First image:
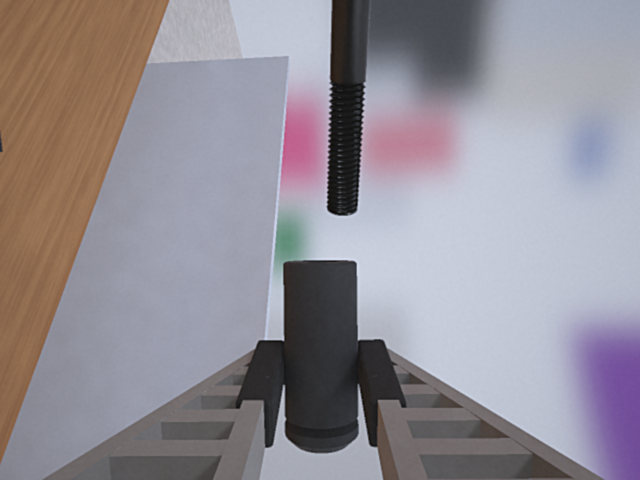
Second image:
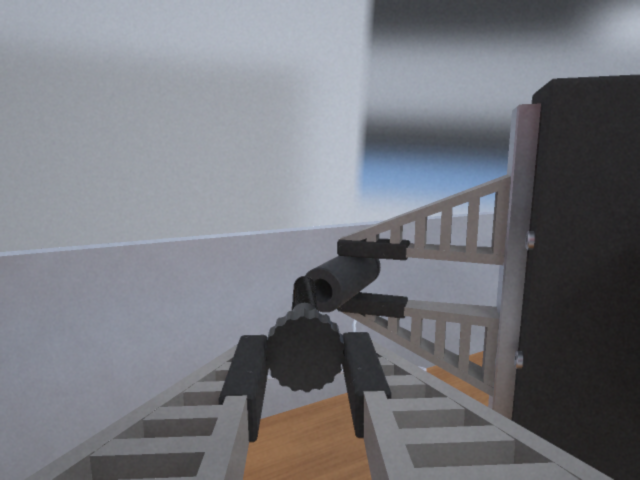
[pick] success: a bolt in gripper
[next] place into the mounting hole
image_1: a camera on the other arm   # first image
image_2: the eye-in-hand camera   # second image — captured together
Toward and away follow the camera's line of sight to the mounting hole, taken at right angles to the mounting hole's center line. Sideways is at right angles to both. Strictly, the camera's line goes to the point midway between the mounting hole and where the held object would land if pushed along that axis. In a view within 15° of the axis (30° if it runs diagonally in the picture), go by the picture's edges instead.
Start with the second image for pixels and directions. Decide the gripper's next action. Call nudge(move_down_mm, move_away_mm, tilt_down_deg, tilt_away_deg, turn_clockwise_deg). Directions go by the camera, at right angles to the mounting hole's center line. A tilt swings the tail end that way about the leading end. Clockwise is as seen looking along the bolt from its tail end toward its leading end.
nudge(3.6, 2.2, -15, 26, 0)
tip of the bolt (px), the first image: (342, 209)
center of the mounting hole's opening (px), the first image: (320, 261)
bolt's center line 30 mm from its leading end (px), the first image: (349, 32)
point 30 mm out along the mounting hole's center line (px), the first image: (318, 100)
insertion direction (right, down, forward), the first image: [0.01, 1.00, 0.00]
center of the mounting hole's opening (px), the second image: (321, 290)
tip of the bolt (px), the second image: (304, 285)
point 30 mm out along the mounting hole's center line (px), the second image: (262, 327)
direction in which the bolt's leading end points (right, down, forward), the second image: [-0.04, -0.18, 0.98]
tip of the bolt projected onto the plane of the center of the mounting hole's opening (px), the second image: (320, 276)
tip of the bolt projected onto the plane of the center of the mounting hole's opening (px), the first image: (342, 261)
